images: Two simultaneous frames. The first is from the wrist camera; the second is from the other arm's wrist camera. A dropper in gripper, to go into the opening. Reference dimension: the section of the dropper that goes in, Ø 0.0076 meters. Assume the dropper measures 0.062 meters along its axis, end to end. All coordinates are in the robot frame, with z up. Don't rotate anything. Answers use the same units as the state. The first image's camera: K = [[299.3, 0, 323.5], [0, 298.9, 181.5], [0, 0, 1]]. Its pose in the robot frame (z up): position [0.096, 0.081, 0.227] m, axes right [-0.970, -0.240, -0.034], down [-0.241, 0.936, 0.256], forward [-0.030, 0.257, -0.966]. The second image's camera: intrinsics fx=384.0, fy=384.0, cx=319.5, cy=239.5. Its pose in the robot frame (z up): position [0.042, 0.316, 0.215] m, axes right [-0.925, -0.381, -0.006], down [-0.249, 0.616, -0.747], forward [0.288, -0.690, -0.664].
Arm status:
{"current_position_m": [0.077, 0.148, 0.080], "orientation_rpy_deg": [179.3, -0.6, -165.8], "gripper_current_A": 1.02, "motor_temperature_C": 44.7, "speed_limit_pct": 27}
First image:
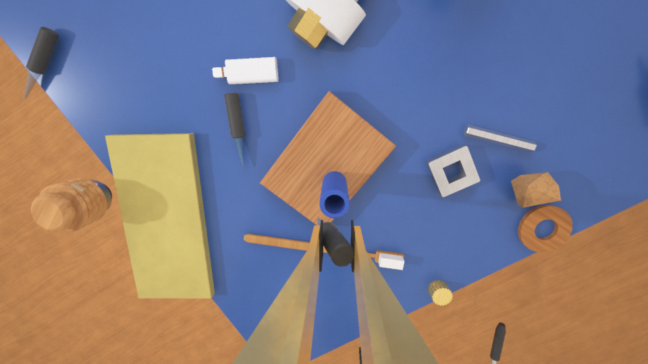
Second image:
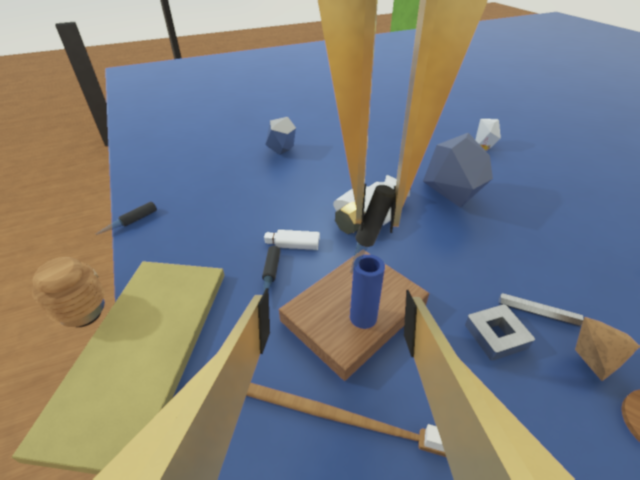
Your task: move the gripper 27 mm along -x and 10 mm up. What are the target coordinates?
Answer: [0.050, 0.148, 0.090]
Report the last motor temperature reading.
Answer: 44.7 C
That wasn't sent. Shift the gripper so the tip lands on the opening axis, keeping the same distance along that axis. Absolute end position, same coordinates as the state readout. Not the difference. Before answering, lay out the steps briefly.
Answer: Now at [0.077, 0.148, 0.080]
Move by [-0.008, -0.012, 0.000]
x: 0.077 - 0.008 = 0.069
y: 0.148 - 0.012 = 0.136
z: 0.080 + 0.000 = 0.080
So: [0.069, 0.136, 0.080]
